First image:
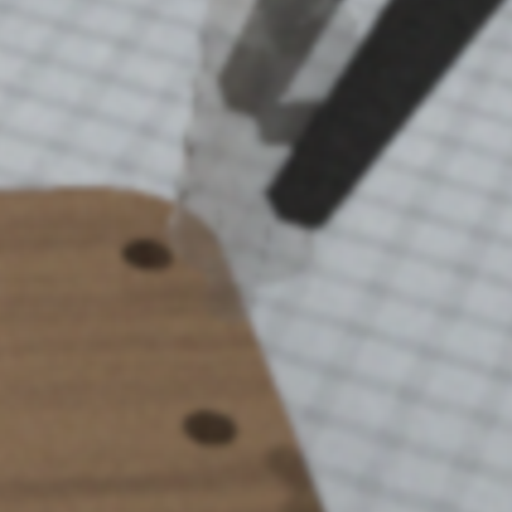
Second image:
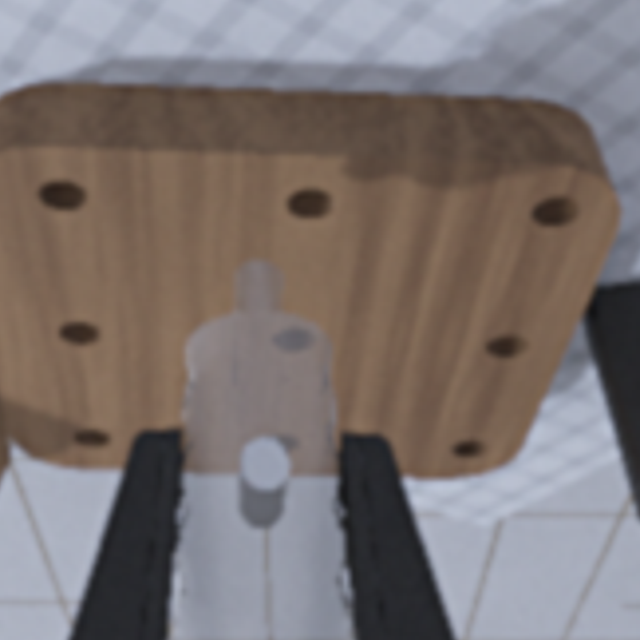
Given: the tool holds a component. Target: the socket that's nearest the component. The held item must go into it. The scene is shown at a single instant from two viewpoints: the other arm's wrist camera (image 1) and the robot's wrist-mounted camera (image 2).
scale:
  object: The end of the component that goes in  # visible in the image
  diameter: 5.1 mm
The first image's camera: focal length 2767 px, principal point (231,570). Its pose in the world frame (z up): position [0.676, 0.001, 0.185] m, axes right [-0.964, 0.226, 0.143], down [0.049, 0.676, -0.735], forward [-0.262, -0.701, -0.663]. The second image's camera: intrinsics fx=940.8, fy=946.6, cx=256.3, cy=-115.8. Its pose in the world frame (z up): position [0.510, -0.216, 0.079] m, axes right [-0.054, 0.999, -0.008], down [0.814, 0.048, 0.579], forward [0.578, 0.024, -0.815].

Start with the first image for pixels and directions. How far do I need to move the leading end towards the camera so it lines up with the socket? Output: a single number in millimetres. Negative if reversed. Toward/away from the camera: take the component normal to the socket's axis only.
6
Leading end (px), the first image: (228,308)
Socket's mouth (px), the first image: (210,428)
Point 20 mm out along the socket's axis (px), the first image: (238,267)
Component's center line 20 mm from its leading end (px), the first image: (259,142)
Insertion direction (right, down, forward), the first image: [-0.14, 0.73, 0.66]
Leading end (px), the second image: (258,273)
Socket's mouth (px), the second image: (310,204)
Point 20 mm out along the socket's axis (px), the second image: (318,375)
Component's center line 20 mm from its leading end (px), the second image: (260,477)
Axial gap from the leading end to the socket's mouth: 10 mm
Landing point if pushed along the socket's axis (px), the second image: (258,192)
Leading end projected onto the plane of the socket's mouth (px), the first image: (214,388)
